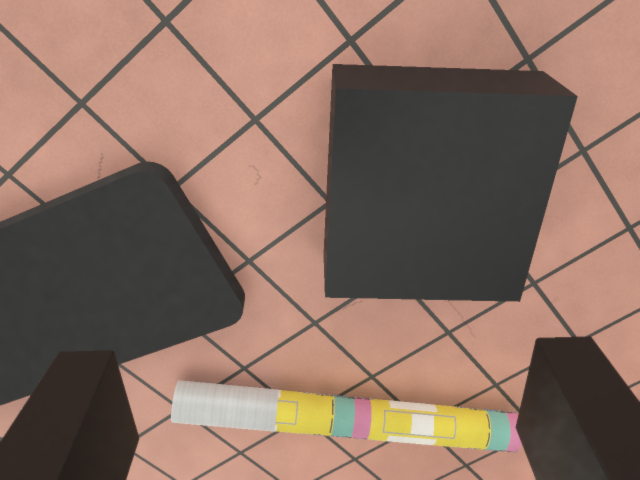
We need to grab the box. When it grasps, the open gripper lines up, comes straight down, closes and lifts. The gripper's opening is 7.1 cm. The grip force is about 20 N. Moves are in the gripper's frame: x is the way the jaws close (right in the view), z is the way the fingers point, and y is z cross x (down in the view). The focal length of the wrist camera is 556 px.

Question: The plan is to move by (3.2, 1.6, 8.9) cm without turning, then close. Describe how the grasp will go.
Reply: It's held firmly, and lifts cleanly.

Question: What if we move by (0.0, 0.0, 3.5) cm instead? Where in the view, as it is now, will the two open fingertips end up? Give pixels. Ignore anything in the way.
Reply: (170, 281) and (475, 272)

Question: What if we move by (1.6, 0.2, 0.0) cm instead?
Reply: (220, 402) and (614, 390)
